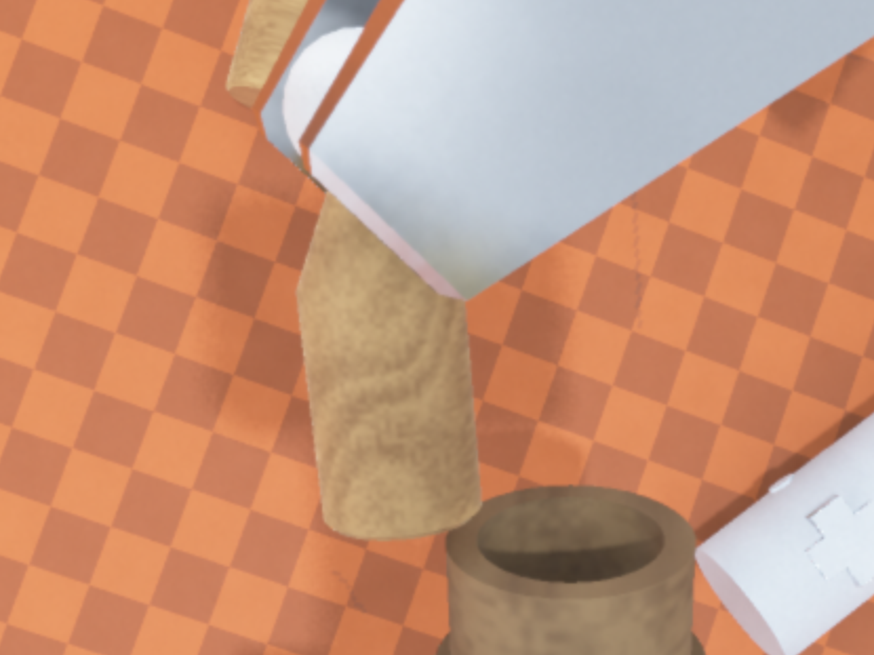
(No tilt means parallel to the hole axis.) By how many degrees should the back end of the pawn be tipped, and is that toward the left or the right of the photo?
3°, toward the right.
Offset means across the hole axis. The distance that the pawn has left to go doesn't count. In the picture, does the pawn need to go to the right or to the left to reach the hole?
It needs to go to the right.
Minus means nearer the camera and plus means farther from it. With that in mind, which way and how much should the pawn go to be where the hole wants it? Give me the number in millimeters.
+2 mm
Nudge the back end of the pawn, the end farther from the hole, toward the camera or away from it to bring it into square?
Toward the camera
